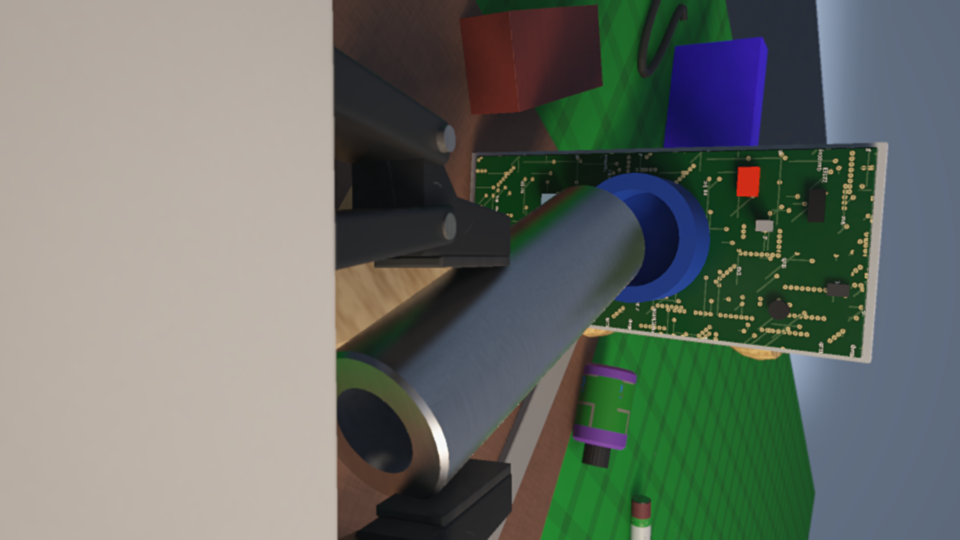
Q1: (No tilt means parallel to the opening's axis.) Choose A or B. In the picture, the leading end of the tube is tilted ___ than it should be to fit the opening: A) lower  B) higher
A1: B

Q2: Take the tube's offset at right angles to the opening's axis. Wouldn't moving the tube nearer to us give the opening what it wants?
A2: No

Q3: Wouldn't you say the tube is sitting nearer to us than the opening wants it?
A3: Yes

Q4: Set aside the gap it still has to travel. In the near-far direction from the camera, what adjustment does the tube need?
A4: Move it farther from the camera.

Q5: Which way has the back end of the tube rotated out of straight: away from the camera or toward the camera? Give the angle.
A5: Away from the camera, 2°

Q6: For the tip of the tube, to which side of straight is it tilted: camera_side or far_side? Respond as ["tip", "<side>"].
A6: ["tip", "camera_side"]

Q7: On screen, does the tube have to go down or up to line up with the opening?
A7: Up

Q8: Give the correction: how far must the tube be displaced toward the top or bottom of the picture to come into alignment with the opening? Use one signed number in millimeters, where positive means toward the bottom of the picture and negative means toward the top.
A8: -1.2 mm
